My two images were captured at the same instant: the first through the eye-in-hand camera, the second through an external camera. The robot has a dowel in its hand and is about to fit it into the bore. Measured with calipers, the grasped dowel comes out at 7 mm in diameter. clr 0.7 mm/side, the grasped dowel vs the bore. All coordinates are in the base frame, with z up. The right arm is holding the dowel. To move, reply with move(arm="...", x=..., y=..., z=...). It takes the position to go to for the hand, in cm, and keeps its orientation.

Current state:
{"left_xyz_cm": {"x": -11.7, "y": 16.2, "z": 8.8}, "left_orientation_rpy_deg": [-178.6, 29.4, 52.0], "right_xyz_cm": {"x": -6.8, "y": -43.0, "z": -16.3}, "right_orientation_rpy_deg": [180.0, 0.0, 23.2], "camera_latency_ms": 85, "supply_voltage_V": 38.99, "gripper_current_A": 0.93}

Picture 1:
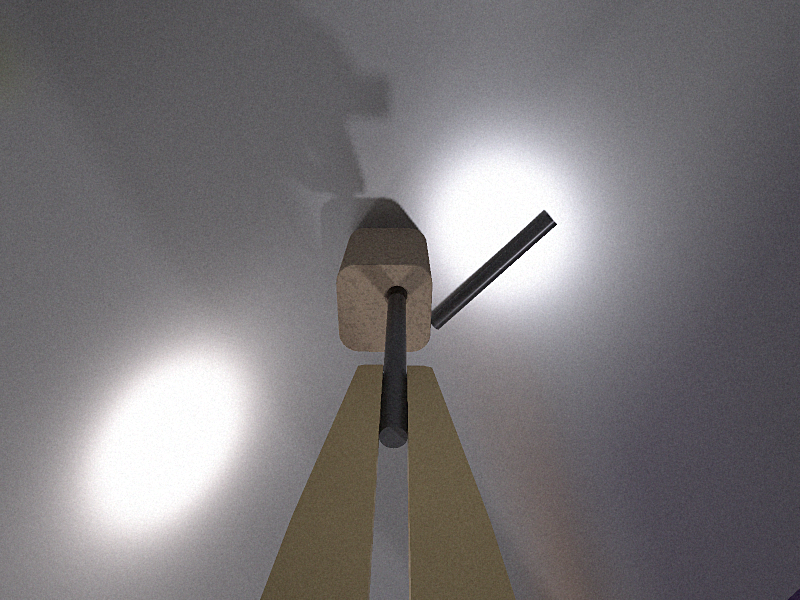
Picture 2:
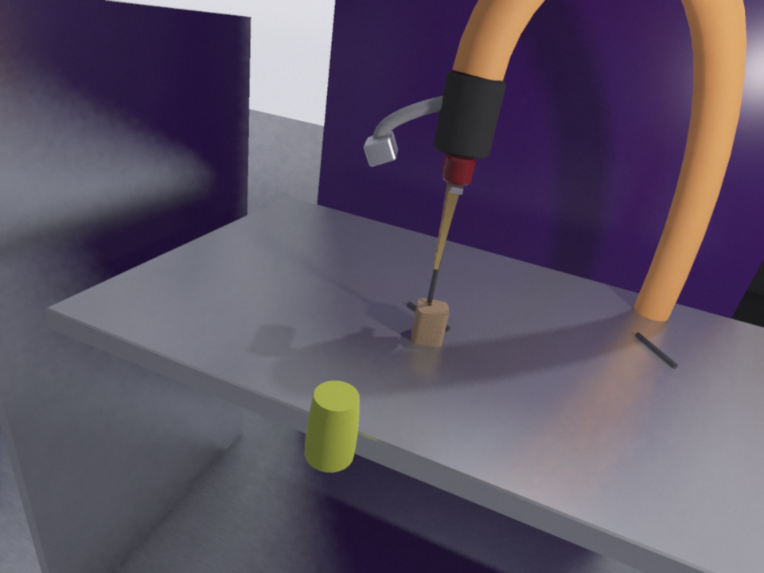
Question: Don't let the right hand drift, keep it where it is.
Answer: move(arm="right", x=-6.8, y=-43.0, z=-16.3)
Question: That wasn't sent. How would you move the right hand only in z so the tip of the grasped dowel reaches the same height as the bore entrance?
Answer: move(arm="right", x=-6.8, y=-43.0, z=-16.6)
